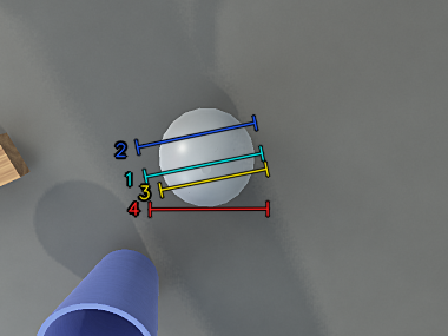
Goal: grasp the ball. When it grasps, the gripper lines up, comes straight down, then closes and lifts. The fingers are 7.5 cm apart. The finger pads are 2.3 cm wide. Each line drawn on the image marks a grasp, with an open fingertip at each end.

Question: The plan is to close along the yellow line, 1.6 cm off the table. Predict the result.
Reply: It's held firmly, and lifts cleanly.
